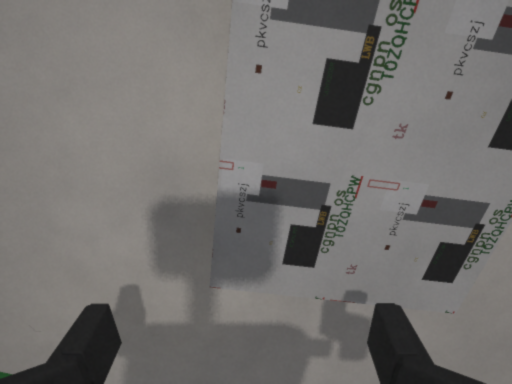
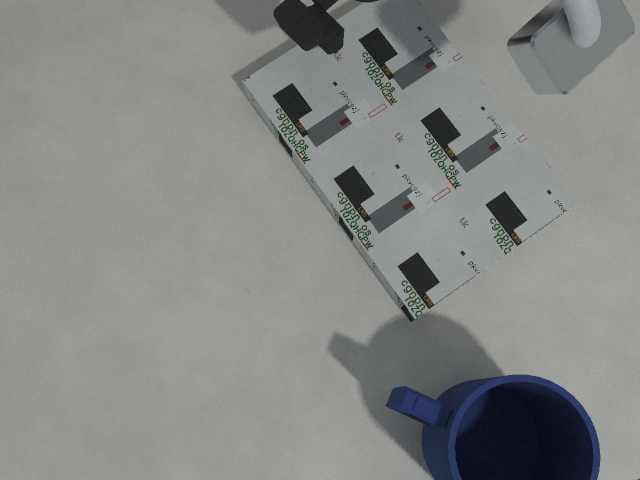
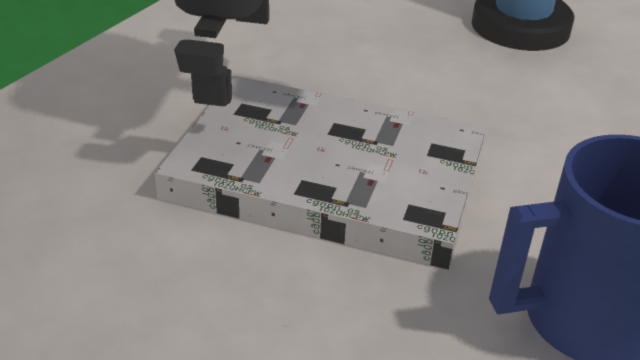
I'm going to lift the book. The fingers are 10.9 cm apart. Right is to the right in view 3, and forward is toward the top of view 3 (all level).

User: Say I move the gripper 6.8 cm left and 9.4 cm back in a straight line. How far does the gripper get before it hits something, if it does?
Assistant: All the way
